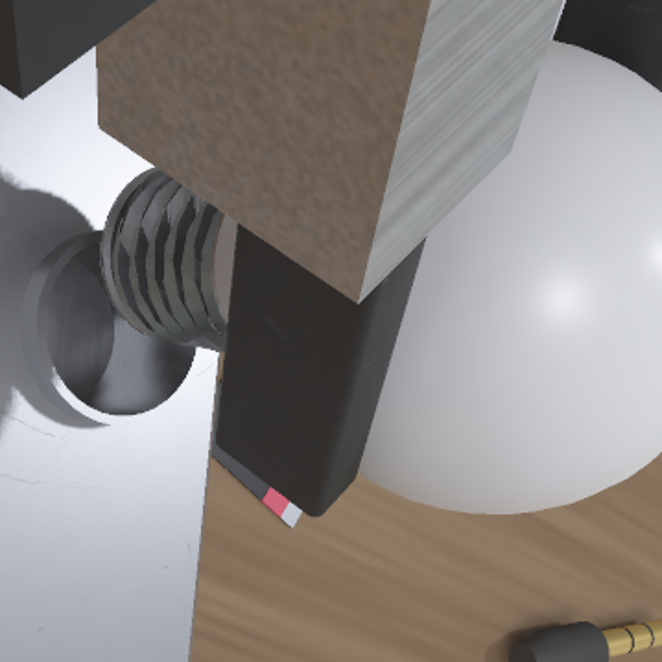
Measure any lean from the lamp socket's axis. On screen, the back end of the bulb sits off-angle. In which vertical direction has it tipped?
Down
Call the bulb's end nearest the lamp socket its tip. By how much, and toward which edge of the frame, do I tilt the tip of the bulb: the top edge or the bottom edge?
7° toward the bottom edge
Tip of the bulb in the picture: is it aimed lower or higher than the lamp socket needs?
higher
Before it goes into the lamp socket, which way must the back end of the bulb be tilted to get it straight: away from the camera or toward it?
The back end must be tilted 4° toward the camera.
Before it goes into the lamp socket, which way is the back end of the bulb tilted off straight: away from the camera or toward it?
The back end is tilted 4° away from the camera.
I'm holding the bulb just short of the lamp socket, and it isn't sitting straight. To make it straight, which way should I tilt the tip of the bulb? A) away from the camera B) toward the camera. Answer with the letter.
A
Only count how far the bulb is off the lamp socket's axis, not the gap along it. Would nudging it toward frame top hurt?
Yes
